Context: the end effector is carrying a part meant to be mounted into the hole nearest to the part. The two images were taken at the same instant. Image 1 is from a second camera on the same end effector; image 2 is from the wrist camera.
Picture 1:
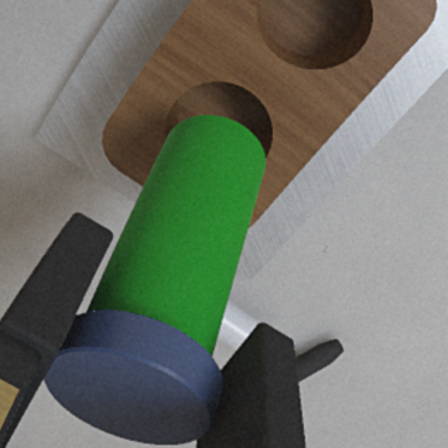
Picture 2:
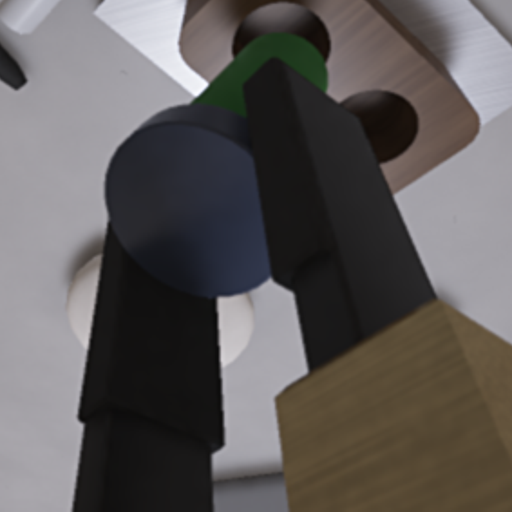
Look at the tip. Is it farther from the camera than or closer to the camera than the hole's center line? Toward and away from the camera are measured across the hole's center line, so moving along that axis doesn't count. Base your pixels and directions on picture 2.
Farther
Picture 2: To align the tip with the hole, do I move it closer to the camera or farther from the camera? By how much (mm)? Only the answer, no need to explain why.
1 mm closer
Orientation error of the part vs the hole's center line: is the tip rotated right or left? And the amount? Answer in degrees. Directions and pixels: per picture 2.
14 degrees right
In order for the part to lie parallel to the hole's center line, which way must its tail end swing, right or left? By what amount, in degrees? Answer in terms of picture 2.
14 degrees right
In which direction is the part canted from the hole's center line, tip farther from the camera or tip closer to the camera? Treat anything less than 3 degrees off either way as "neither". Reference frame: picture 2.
Farther
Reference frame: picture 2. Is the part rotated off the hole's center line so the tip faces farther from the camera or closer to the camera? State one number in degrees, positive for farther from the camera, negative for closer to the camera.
13
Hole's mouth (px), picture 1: [218, 133]
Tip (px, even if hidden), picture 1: [216, 152]
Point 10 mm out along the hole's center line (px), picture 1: [214, 145]
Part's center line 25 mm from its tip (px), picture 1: [190, 220]
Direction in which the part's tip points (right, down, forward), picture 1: [0.21, -0.81, 0.55]
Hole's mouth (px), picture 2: [280, 48]
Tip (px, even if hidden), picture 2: [282, 75]
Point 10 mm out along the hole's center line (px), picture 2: [283, 64]
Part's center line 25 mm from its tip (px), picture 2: [260, 108]
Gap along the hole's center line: 15 mm
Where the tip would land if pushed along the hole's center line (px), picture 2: [278, 51]
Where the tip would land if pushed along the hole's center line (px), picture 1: [221, 135]
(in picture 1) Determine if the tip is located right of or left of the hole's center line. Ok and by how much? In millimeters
1 mm right
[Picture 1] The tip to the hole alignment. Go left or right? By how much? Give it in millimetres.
1 mm left
